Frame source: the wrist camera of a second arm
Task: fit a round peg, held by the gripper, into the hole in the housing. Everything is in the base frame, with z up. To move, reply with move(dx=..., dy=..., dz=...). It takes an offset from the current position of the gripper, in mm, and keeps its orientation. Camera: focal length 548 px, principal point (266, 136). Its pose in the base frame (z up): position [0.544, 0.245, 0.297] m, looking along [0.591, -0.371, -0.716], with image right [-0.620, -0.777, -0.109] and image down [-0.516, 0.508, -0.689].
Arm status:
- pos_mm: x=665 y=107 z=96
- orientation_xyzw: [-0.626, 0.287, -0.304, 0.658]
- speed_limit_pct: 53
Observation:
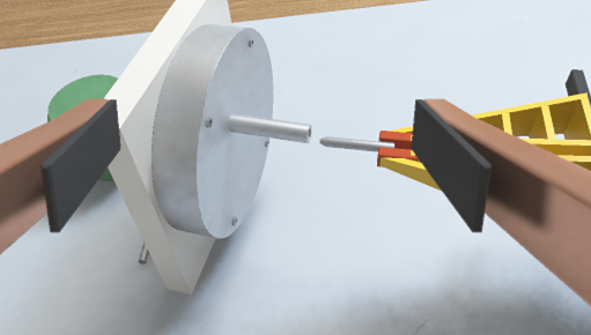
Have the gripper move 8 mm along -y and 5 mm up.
move(dx=0, dy=-8, dz=5)
